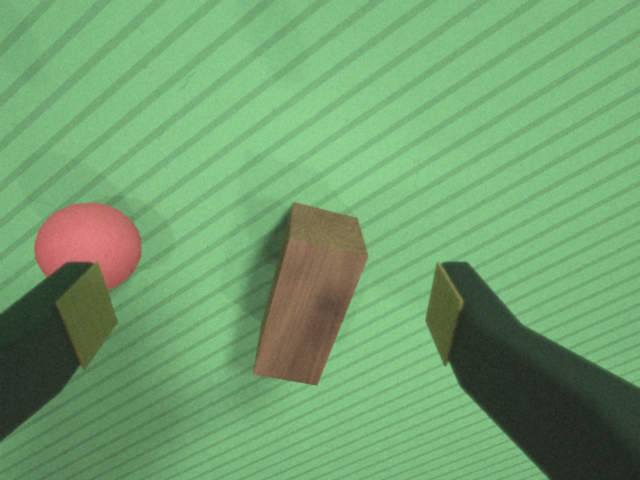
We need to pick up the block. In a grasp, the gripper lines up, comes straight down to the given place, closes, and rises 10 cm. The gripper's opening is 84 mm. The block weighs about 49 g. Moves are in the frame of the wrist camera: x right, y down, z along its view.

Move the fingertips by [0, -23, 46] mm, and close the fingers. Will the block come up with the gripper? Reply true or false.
false

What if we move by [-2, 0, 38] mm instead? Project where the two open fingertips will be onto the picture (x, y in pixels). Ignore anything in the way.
[163, 278] and [393, 277]

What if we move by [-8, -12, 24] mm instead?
[128, 245] and [385, 245]

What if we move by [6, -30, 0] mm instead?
[134, 177] and [453, 179]

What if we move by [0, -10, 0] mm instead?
[109, 255] and [430, 255]

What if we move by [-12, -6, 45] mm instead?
[145, 260] and [363, 260]

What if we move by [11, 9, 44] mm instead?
[204, 298] and [423, 298]
